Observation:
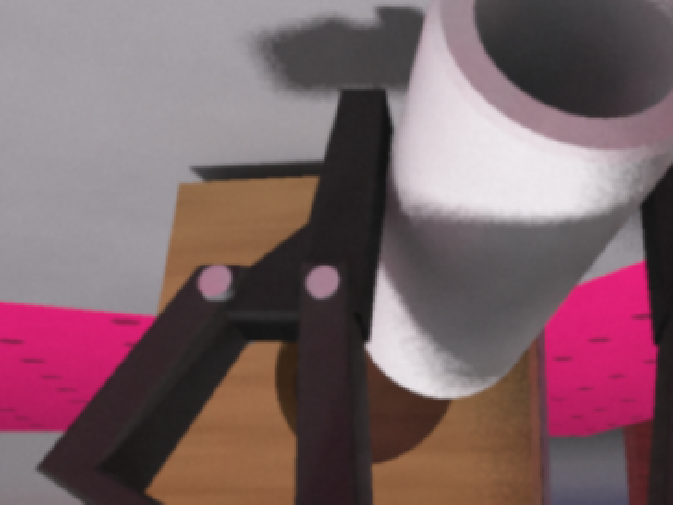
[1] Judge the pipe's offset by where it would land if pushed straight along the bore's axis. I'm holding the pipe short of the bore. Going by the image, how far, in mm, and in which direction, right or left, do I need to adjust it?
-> 19.1 mm, left

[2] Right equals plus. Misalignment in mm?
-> 19.1 mm

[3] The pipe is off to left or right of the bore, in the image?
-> Right

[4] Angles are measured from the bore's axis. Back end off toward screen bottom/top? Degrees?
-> Toward screen top, 7.8°

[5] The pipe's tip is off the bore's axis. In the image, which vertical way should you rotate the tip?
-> Up

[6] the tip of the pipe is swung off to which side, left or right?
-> left

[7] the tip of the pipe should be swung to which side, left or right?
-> right

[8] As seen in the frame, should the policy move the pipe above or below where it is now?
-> Below

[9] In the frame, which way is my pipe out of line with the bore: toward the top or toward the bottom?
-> top

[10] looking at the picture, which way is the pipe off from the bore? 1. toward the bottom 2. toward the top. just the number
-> 2
